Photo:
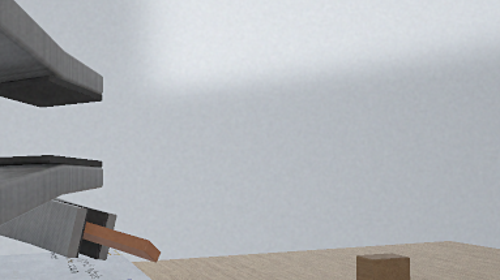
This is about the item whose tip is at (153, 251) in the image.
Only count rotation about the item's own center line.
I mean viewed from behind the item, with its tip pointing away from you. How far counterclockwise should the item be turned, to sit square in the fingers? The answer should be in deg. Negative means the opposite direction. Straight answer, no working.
-21
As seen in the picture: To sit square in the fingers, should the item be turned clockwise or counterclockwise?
Counterclockwise
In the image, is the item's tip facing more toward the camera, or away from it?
Toward
